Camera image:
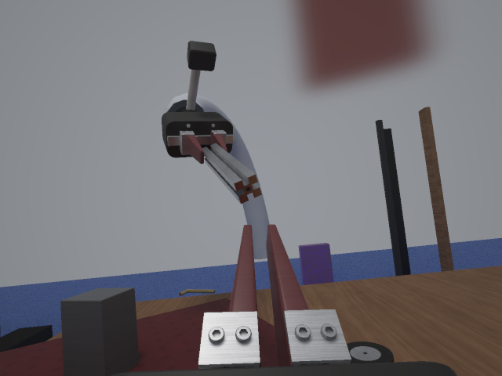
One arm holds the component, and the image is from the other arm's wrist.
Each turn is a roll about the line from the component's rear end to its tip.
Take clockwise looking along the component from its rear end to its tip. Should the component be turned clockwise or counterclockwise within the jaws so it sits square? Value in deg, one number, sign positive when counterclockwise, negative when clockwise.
19
